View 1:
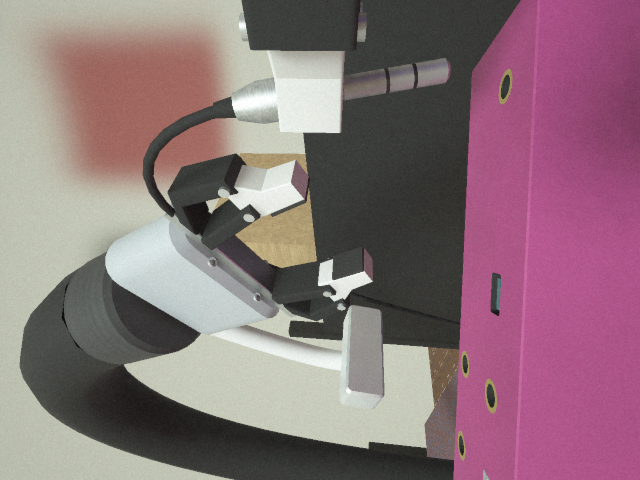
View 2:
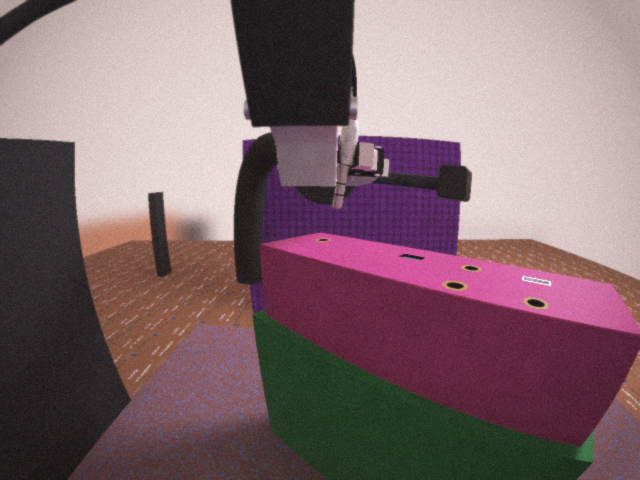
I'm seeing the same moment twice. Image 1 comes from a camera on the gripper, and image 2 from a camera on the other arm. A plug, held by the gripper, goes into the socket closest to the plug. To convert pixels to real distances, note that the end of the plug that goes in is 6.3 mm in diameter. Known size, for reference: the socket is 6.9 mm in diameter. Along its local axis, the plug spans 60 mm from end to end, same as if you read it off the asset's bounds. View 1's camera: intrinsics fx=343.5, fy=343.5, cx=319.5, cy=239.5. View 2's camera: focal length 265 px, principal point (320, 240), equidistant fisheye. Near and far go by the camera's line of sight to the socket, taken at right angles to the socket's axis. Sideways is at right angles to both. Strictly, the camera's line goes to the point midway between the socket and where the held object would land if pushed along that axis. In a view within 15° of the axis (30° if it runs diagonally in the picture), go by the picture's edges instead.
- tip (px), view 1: (447, 70)
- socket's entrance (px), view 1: (505, 87)
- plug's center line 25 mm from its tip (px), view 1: (357, 85)
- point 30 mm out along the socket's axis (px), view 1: (404, 88)
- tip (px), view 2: (336, 208)
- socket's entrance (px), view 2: (323, 240)
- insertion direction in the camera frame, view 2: [0.01, 0.98, 0.20]
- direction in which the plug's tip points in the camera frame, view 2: [-0.16, 0.94, 0.29]
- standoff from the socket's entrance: 19.9 mm
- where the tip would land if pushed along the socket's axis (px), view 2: (336, 237)
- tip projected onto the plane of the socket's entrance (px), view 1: (524, 68)

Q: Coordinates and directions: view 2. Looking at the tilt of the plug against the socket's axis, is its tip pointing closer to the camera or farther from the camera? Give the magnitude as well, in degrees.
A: 5 degrees farther

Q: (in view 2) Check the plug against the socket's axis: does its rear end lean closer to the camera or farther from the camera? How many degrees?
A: 5 degrees closer

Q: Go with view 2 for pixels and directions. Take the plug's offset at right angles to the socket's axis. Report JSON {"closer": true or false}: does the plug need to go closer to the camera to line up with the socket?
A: {"closer": true}

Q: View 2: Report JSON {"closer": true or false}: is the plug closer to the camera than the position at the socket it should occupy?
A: {"closer": false}

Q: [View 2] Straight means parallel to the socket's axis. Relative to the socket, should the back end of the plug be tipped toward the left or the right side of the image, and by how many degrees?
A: Toward the left side, 10 degrees

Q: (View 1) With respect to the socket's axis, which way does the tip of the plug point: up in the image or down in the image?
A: up

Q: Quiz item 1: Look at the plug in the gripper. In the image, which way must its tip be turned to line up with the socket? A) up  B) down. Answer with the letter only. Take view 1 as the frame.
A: B

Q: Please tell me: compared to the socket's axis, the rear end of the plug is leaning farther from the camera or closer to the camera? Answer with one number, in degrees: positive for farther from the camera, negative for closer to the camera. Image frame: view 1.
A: -8
